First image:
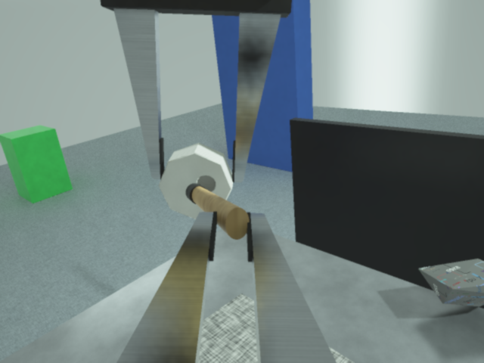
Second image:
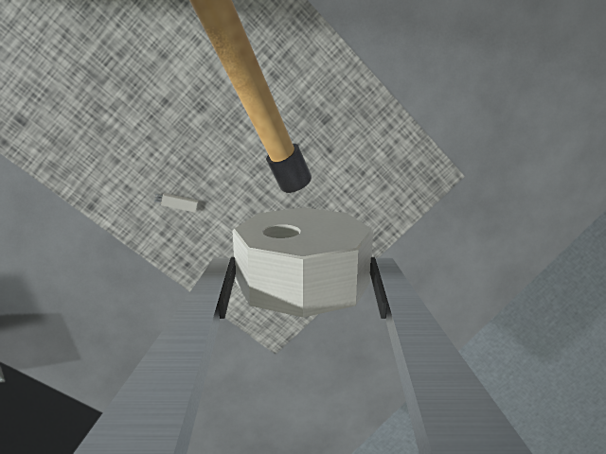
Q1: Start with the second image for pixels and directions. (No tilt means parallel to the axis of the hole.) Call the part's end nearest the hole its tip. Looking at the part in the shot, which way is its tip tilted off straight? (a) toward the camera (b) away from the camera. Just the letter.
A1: b
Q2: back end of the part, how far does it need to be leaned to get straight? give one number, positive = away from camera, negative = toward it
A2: +15°
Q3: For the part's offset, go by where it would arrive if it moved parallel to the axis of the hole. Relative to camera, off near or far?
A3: Near
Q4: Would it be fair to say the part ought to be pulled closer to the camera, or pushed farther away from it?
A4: pushed
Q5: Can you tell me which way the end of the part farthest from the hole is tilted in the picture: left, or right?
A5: Left
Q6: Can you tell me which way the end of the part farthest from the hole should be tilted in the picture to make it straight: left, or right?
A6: Right
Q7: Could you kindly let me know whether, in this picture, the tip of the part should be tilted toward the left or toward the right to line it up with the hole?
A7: The tip should be tilted toward the left.
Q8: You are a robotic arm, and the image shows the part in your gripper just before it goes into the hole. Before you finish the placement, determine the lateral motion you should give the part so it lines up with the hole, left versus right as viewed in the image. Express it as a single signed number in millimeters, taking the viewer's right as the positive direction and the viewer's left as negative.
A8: -4.0 mm
